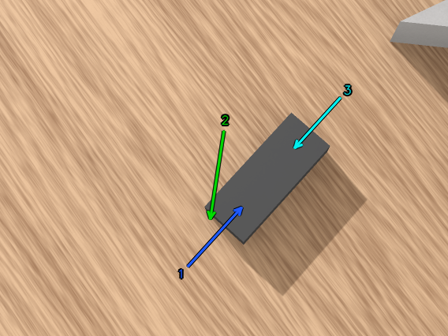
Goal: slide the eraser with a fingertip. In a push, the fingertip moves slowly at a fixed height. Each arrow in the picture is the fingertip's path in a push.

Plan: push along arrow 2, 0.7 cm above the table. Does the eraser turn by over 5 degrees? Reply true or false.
true
